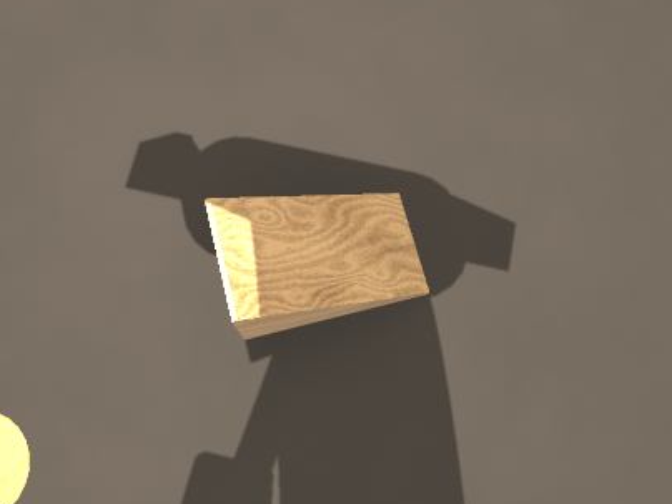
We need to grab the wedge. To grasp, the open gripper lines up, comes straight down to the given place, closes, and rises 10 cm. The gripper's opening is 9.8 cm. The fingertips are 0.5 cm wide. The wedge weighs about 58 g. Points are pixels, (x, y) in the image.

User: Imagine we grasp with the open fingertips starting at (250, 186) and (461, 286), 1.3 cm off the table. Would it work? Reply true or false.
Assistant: false
